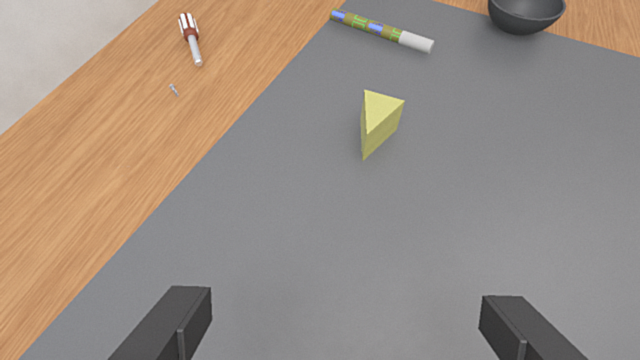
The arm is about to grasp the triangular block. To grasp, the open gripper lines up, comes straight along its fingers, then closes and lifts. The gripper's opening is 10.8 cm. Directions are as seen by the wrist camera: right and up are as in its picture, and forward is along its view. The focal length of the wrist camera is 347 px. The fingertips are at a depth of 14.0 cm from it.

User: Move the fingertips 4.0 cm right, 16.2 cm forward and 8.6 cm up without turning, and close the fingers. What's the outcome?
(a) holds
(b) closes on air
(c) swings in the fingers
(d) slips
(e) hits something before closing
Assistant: b

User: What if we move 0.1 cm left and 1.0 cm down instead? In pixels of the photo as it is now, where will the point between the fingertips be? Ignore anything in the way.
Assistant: (342, 332)

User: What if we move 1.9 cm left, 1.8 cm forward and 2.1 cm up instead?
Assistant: (300, 248)

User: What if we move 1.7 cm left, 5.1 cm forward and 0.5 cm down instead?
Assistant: (306, 282)

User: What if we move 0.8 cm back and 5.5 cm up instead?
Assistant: (346, 171)

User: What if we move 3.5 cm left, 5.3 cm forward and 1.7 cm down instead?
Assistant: (274, 302)

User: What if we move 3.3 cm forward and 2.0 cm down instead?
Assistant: (340, 323)

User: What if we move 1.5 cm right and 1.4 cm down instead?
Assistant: (381, 341)
